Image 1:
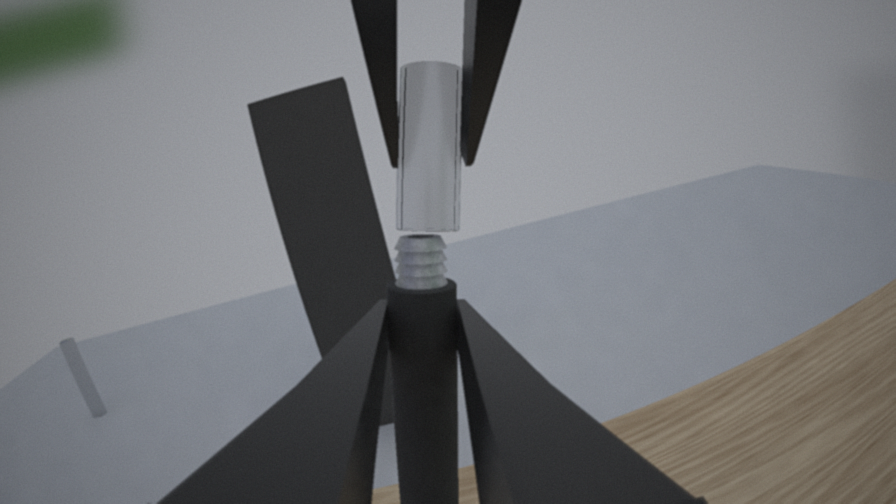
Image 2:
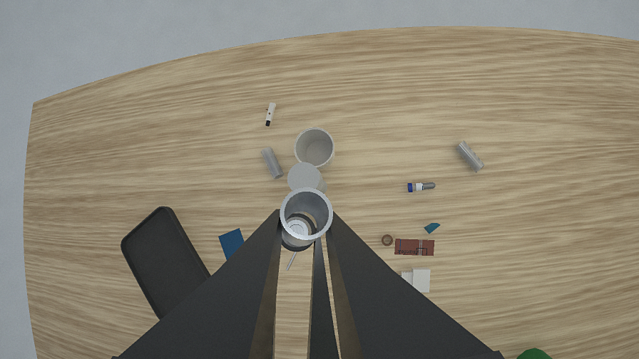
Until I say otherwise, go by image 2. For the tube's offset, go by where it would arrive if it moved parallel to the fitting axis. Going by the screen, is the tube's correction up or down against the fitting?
The correction is down on the screen.

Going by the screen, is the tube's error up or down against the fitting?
The error is up on the screen.

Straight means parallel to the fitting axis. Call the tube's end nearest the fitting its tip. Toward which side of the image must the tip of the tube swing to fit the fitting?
Right

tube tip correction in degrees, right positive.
3

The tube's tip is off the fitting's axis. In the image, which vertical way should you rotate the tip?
Up

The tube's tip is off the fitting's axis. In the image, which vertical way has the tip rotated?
Down

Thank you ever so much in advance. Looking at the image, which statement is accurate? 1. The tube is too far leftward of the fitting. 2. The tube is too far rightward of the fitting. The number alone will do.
2
